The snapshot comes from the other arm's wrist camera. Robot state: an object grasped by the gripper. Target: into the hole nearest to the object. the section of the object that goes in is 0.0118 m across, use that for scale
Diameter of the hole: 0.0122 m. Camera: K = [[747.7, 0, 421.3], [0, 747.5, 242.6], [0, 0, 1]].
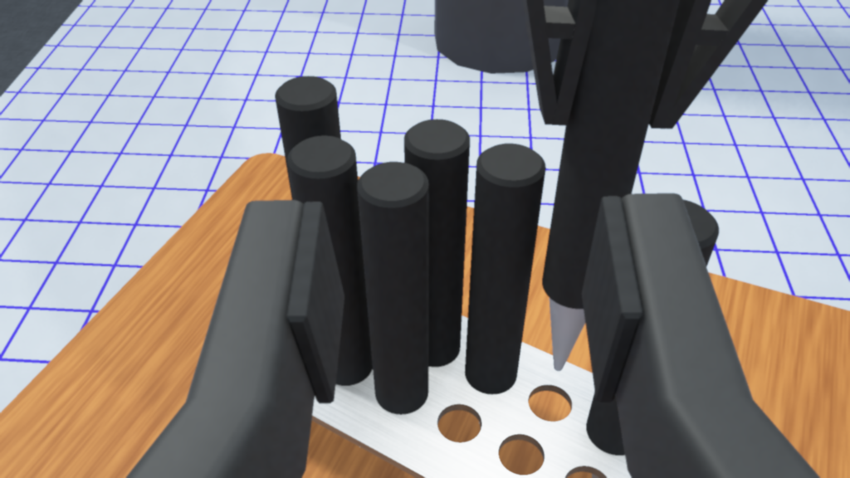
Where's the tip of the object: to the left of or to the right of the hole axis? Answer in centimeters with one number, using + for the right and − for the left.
0.03
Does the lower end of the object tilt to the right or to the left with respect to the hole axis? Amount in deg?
0 degrees
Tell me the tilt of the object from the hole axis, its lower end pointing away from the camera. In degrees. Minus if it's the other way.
0
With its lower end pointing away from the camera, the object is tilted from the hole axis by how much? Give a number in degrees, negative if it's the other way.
0
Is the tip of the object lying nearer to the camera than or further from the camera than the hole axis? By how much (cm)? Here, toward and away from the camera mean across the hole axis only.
nearer, 0.11 cm
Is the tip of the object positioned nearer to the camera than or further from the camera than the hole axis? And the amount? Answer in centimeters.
nearer, 0.11 cm
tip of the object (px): (558, 367)
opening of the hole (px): (550, 402)
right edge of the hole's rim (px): (572, 408)
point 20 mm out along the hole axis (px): (558, 358)
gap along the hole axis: 1.76 cm
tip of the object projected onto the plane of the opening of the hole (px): (550, 406)
